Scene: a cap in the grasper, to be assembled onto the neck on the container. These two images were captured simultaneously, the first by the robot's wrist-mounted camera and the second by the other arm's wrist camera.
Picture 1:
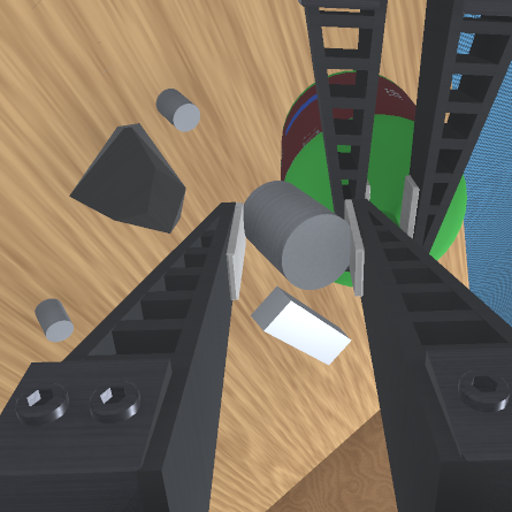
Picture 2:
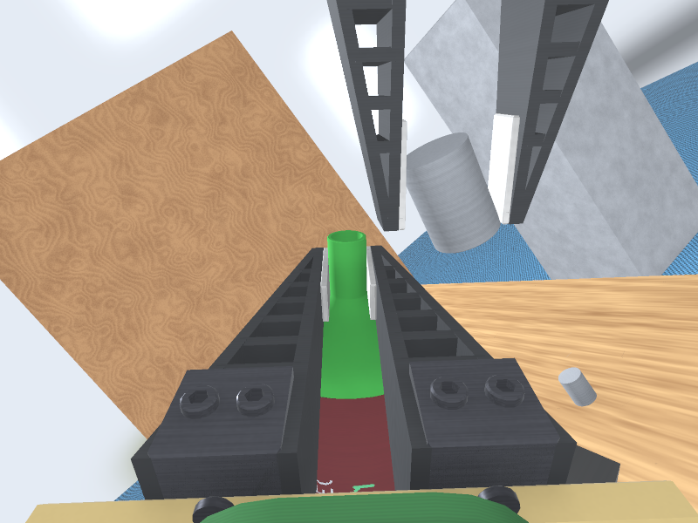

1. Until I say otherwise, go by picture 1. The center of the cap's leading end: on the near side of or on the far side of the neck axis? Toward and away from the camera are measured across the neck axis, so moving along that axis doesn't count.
Near side

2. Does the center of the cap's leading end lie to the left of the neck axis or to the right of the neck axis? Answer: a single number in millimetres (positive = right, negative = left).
-28

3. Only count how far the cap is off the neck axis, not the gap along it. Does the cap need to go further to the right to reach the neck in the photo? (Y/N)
Y
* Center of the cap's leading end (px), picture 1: (273, 214)
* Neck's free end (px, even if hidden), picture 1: (389, 257)
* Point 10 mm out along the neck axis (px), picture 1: (395, 277)
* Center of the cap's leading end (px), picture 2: (466, 234)
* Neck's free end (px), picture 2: (346, 236)
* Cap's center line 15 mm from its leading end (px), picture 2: (445, 183)
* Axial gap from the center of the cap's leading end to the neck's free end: 4 mm
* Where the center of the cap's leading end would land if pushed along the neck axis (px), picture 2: (465, 247)
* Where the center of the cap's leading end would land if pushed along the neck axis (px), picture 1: (273, 208)

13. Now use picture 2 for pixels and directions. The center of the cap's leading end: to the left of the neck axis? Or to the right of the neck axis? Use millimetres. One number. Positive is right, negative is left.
33

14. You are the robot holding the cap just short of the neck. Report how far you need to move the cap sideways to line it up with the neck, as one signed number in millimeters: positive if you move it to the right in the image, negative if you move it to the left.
-33 mm

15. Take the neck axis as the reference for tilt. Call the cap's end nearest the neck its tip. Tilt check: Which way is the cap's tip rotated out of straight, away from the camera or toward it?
The tip is rotated 7° away from the camera.

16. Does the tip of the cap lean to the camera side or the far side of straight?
It leans to the far side, by 7°.
